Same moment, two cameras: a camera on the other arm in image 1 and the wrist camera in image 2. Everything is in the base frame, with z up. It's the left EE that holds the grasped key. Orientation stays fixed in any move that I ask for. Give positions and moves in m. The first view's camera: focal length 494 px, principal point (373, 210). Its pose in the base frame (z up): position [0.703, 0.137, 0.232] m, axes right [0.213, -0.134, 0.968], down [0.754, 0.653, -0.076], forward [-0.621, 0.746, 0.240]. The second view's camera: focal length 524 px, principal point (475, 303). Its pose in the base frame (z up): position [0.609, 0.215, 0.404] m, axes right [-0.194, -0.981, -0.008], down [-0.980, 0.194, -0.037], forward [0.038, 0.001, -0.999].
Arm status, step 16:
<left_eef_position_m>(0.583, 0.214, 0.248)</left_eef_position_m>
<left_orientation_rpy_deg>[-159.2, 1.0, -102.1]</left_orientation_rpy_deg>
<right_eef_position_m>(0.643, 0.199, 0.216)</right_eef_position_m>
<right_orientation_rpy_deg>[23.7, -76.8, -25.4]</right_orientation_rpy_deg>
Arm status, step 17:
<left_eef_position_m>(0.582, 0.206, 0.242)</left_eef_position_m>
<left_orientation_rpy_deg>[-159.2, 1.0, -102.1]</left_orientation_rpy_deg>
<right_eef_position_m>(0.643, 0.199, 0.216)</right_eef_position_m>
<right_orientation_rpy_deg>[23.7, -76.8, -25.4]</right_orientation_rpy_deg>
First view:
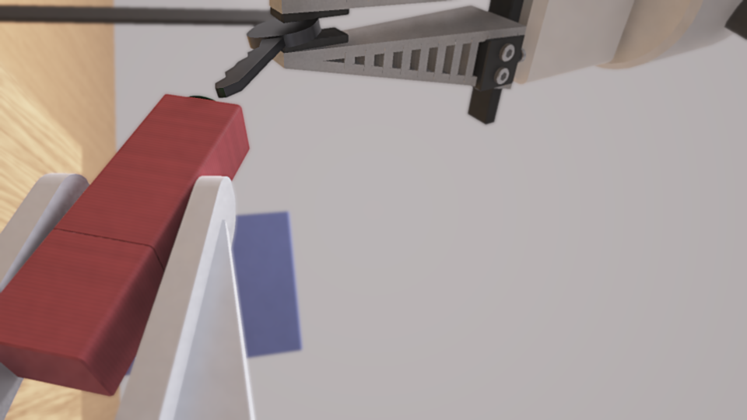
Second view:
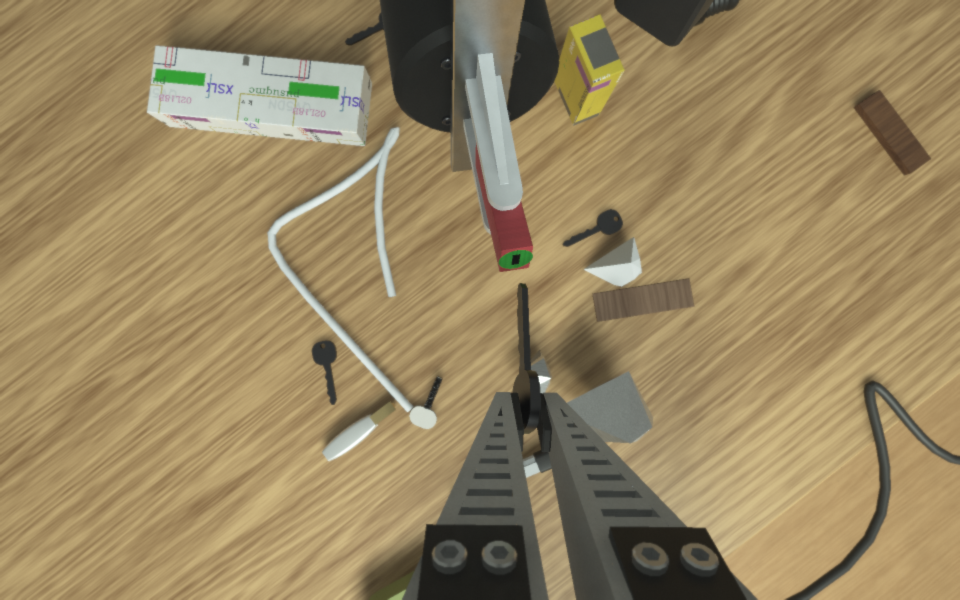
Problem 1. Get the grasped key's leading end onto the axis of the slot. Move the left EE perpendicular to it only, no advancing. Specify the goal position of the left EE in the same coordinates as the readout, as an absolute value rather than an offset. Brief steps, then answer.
Now at (0.582, 0.206, 0.242)
Move by (0.001, 0.000, 0.001)
x: 0.582 + 0.001 = 0.583
y: 0.206 + 0.000 = 0.206
z: 0.242 + 0.001 = 0.243
So: (0.583, 0.206, 0.243)
